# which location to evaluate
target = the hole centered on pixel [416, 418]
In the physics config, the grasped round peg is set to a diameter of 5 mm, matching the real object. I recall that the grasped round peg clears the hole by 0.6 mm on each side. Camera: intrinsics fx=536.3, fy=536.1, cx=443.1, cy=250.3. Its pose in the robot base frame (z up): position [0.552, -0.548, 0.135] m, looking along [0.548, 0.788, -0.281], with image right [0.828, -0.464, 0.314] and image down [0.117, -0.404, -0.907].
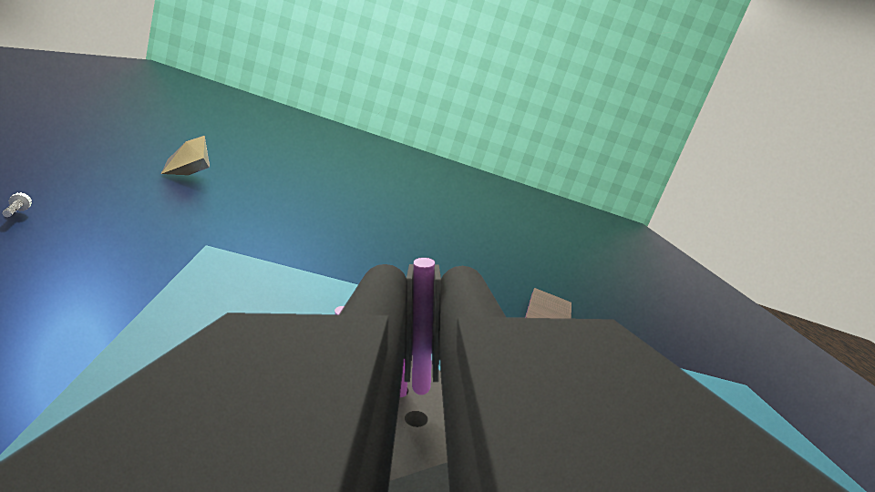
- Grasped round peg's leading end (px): (421, 392)
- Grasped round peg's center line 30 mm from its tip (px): (423, 294)
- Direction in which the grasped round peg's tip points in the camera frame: [-0.04, 0.91, 0.42]
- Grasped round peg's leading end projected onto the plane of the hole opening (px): (419, 405)
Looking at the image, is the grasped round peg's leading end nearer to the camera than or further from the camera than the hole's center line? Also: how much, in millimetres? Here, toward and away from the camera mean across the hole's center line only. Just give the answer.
Further, 5.3 mm
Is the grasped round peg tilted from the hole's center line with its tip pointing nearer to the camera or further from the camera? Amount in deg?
Further, 1 deg
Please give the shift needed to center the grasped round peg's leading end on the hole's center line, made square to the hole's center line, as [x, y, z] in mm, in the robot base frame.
[-3.0, -4.3, -0.7]
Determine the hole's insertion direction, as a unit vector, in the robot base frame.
[0.24, 0.00, -0.97]
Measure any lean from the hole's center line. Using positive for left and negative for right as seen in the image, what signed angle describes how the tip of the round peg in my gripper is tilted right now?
-4°
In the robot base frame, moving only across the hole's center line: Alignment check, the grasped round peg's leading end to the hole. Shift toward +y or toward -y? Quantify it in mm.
-y, 4.3 mm
